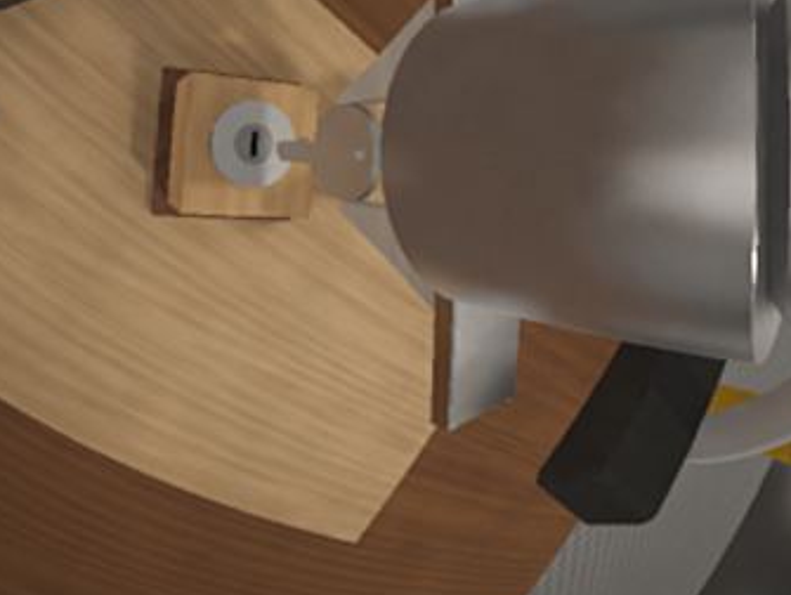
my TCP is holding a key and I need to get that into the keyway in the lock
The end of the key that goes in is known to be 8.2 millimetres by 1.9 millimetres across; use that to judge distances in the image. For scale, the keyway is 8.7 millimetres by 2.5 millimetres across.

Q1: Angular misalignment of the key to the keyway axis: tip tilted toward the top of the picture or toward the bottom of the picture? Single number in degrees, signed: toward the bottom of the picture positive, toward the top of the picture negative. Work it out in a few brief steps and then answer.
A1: Tip at (278, 147)
30 mm back along its center line: (334, 152)
If it were straight, that would be at (313, 149)
The difference has a component of 2.4 px toward the bottom of the picture
At about 3.69 px/mm, that's 2.4 / 3.69 = 0.7 mm
Its back end leans asin(0.7 / 30) = 1° that way, so its tip points toward the top of the picture
=> -1

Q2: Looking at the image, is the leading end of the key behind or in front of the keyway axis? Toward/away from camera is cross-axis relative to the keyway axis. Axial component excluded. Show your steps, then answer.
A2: Tip at (278, 147), keyway at (254, 143)
Gap along the axis ≈ 13.5 mm
Pushed straight in, it lands at (266, 147)
Its miss has a component of 12.1 px away from the viewer
Scale that way ≈ 2.79 px/mm
Offset = 12.1 / 2.79 = 4.3 mm
=> Behind

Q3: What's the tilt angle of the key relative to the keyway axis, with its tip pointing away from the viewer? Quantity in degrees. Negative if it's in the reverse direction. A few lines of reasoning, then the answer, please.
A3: If it were straight, the key would be seen about 19° from end-on
It's seen about 31° from end-on
Its back end leans 31 - 19 = 12° away from the viewer, so its tip points toward the viewer
=> -12

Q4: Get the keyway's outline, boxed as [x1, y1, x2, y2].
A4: [249, 130, 258, 157]

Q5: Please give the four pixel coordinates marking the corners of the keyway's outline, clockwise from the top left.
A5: (251, 130), (258, 131), (256, 157), (249, 156)

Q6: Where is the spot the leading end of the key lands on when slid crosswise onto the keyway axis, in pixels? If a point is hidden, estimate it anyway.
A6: (265, 144)

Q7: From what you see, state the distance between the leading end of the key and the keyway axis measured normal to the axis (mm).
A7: 4.4
